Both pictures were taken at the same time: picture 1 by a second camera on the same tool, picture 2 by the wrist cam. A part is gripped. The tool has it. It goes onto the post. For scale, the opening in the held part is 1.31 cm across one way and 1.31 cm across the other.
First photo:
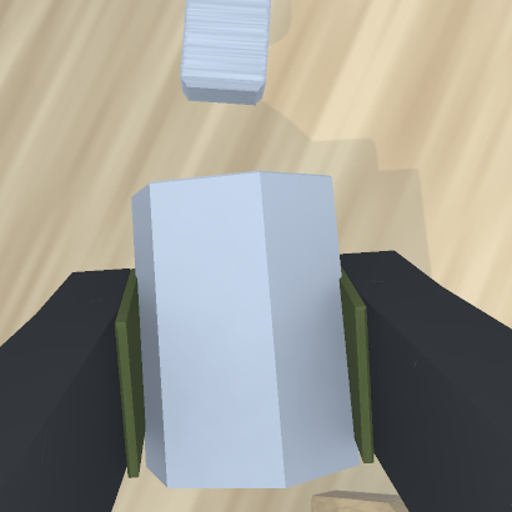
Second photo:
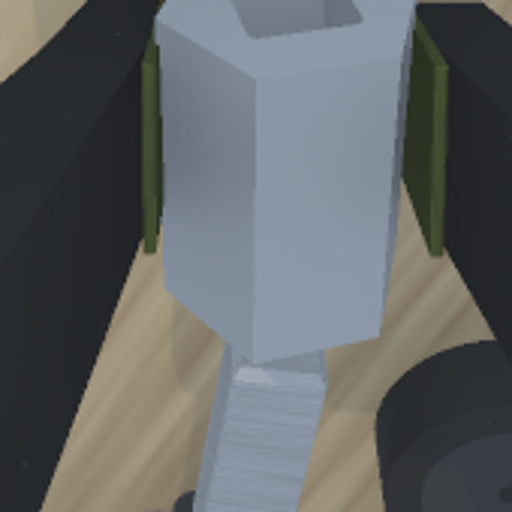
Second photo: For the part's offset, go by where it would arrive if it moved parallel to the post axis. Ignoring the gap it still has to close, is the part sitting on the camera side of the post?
Yes

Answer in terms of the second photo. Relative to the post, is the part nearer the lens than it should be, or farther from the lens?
Nearer

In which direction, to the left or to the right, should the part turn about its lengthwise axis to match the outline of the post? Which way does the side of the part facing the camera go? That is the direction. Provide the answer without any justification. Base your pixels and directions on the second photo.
left

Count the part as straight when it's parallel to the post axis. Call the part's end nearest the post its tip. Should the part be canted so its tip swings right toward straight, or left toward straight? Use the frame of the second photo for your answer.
Left

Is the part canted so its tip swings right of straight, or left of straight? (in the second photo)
Right

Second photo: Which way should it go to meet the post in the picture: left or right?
Right

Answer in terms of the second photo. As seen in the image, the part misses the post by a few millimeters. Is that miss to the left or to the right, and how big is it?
To the left, 1.6 mm

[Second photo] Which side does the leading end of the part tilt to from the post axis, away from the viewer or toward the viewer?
away

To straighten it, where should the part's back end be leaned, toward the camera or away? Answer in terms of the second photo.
It should be leaned away from the camera.

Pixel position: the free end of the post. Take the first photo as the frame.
(221, 96)

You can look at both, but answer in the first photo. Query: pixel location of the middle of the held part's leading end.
(228, 185)

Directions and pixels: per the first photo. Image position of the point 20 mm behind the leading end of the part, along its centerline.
(238, 322)

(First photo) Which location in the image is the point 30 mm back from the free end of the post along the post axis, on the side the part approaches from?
(207, 294)

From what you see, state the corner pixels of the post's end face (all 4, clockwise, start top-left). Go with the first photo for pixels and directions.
(186, 86), (258, 91), (255, 105), (188, 101)

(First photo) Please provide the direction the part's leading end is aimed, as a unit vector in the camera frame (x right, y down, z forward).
[-0.07, -0.98, 0.18]

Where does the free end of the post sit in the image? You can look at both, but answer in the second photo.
(279, 338)

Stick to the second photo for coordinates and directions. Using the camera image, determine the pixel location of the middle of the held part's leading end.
(283, 266)

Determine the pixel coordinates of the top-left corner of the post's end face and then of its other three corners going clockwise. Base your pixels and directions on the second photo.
(240, 302), (316, 311), (321, 376), (240, 367)

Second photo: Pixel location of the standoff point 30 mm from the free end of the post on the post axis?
(319, 160)

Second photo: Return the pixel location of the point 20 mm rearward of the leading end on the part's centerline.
(286, 140)

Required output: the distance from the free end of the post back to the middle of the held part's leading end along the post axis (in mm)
13.8 mm

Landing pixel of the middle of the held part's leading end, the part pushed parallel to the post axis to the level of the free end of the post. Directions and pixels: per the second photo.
(266, 345)

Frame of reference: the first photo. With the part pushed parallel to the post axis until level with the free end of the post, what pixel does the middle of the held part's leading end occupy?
(234, 95)

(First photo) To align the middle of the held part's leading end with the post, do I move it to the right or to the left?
left
